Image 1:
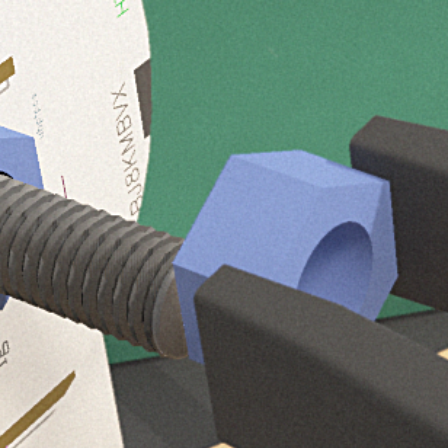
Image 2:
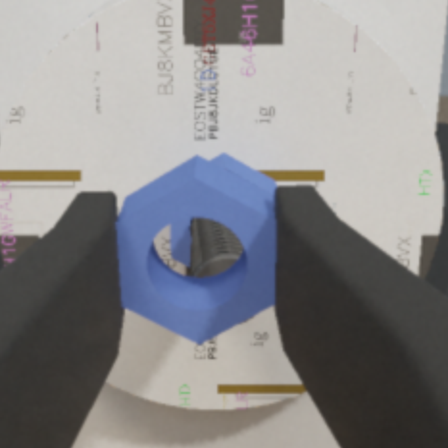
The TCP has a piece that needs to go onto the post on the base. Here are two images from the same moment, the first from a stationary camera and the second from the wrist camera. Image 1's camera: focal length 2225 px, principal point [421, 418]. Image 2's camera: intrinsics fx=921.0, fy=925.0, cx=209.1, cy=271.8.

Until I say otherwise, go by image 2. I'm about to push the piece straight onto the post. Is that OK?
No. Move the piece 5.1 mm right and 17.8 mm farther from the camera. Then slide it straight on.

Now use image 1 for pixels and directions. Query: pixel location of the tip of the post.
[193, 305]

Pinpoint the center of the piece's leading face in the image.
[243, 252]

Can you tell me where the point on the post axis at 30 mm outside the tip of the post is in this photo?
[383, 375]

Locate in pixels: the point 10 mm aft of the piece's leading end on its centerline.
[309, 277]

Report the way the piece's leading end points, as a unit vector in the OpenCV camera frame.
[-0.83, -0.34, 0.44]

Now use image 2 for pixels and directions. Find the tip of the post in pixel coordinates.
[228, 292]

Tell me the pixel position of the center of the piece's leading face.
[199, 235]

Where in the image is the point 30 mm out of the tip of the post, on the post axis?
[233, 365]

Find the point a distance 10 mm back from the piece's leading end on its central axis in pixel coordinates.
[197, 256]

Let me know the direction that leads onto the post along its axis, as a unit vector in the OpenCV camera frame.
[-0.01, -0.39, 0.92]

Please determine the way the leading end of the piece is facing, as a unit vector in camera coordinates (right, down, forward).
[0.02, -0.39, 0.92]

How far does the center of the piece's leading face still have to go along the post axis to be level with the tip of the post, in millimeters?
14.5 mm

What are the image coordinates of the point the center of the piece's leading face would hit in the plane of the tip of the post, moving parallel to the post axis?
[199, 208]

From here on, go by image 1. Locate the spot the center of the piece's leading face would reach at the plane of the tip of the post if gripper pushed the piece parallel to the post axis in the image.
[149, 219]

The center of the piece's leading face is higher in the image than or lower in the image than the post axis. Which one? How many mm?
8.5 mm higher
